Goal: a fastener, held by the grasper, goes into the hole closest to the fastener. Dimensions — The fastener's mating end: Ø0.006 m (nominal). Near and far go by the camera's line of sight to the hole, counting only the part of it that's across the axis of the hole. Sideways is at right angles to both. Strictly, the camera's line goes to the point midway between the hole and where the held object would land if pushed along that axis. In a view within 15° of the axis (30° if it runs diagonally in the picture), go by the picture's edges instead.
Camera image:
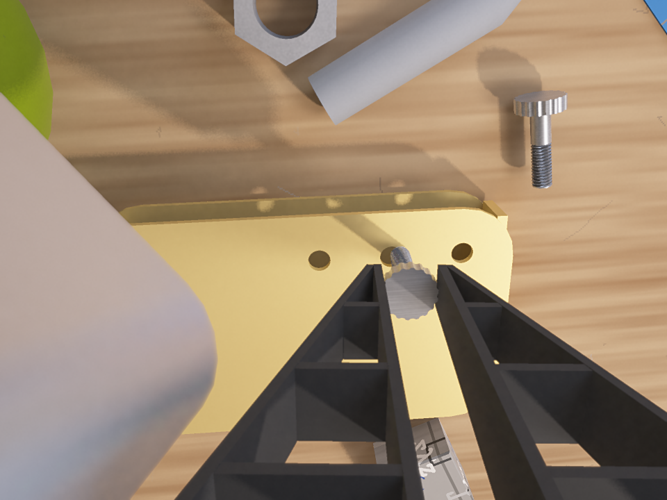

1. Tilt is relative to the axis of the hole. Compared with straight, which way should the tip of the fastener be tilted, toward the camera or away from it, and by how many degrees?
Toward the camera, 5°
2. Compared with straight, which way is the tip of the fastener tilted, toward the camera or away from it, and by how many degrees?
Away from the camera, 5°
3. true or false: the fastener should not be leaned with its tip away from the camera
true
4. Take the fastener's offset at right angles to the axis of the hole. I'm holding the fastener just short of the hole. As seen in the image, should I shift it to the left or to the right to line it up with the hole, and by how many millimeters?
To the left, 2.6 mm
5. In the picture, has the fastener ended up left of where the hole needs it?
No
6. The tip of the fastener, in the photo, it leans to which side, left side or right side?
right
